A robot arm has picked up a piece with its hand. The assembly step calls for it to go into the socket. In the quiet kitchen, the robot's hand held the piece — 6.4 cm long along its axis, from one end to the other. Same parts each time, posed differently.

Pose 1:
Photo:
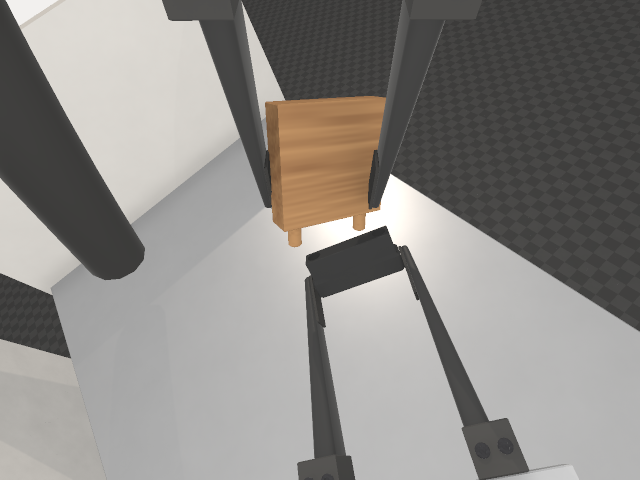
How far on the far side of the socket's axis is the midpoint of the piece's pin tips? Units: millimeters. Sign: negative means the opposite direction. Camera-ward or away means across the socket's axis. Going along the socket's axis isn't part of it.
-7

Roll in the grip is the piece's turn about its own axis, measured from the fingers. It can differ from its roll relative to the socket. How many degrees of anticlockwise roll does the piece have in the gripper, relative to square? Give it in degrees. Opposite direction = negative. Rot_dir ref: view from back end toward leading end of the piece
+30
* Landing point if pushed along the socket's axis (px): (337, 255)
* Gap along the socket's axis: 12 mm

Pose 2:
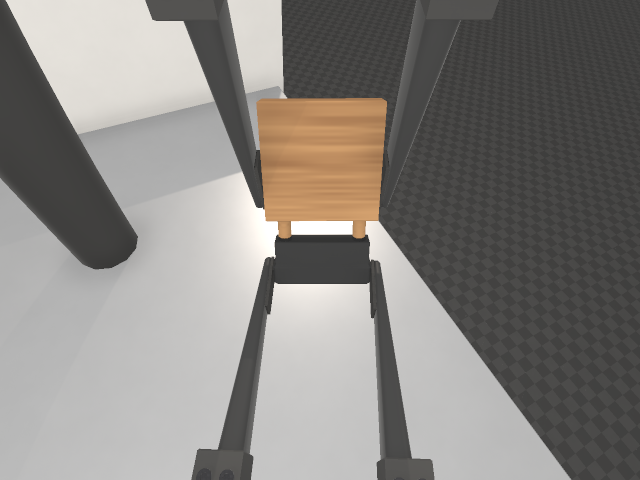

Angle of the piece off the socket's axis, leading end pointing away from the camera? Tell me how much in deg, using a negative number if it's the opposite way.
0

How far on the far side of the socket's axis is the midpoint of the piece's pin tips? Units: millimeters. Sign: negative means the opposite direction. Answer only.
0

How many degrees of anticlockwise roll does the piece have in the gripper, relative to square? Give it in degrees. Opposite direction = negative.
0
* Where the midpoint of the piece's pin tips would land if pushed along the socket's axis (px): (321, 238)
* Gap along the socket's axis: 1 mm

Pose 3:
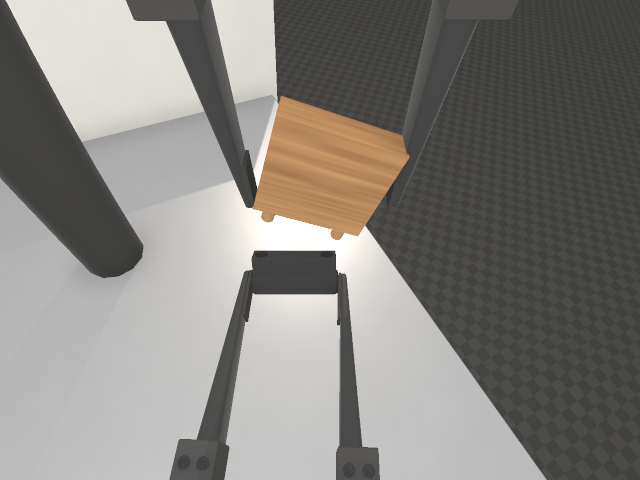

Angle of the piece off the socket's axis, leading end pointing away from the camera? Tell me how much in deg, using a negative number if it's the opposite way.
+27

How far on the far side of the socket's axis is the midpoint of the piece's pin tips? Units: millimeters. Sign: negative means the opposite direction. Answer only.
-8

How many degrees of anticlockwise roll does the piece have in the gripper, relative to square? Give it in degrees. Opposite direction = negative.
-4
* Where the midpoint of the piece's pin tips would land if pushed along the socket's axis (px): (303, 261)
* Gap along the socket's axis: 20 mm

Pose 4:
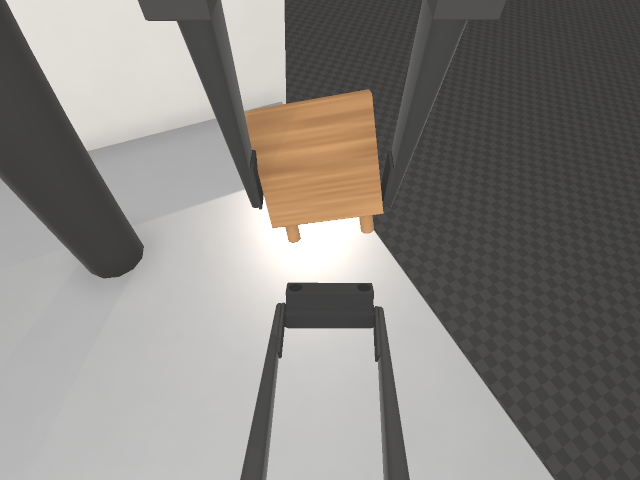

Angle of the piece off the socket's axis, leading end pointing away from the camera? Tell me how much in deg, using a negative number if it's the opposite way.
+1

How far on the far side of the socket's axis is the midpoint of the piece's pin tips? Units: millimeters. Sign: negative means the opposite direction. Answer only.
0

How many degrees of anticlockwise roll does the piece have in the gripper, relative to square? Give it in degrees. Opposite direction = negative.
-3
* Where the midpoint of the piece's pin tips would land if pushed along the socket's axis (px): (330, 287)
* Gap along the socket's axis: 31 mm

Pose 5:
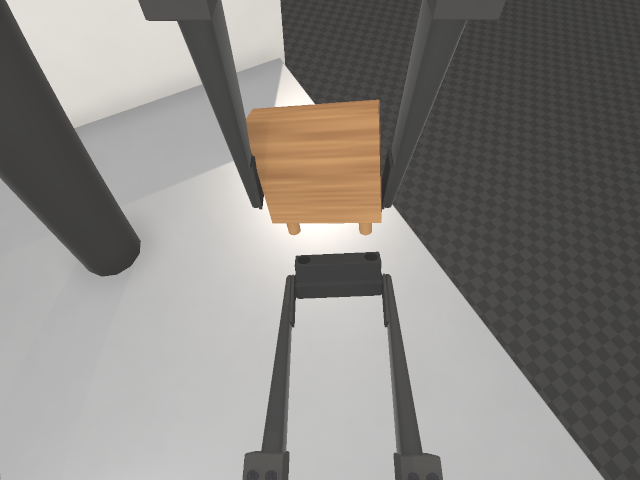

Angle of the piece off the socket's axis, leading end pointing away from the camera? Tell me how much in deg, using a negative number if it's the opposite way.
+9

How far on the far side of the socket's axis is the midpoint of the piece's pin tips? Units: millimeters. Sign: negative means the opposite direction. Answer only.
-3

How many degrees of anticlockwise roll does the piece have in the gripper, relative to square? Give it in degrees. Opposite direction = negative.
-8
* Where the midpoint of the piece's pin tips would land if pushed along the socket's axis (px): (331, 261)
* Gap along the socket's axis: 19 mm

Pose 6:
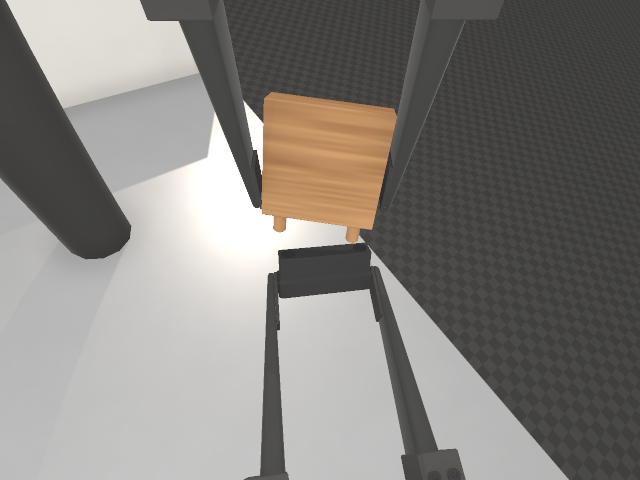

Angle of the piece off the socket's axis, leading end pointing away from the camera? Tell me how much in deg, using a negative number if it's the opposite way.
+3

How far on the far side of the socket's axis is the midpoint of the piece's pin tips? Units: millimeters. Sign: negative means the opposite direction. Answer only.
+3

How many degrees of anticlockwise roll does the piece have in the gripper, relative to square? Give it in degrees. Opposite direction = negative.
-5
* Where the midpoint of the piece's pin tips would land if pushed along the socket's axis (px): (315, 247)
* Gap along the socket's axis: 8 mm

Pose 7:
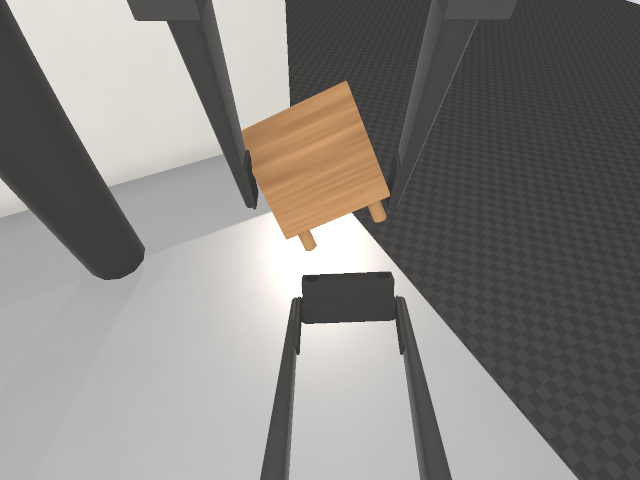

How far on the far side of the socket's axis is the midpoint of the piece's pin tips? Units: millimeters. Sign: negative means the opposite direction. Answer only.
0

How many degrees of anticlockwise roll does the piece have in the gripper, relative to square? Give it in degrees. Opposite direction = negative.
0
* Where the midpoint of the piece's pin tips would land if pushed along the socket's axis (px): (346, 277)
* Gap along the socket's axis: 23 mm

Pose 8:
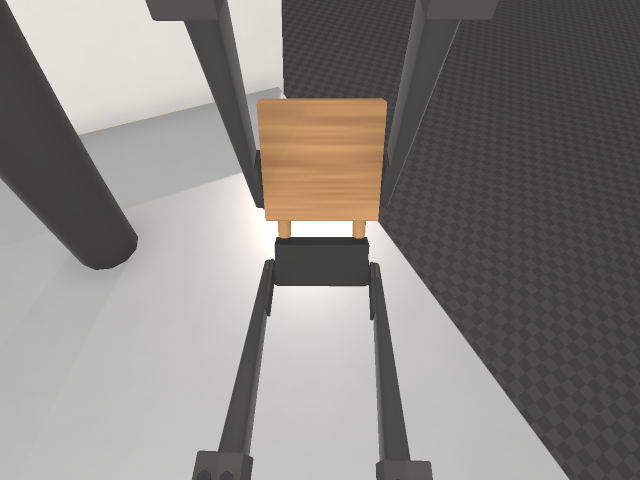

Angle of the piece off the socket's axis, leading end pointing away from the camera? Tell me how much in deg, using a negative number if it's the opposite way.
0

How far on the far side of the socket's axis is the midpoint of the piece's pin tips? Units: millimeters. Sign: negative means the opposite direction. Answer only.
0

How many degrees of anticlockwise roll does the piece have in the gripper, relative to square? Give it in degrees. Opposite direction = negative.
0
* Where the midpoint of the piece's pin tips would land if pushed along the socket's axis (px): (321, 240)
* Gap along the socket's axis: 2 mm
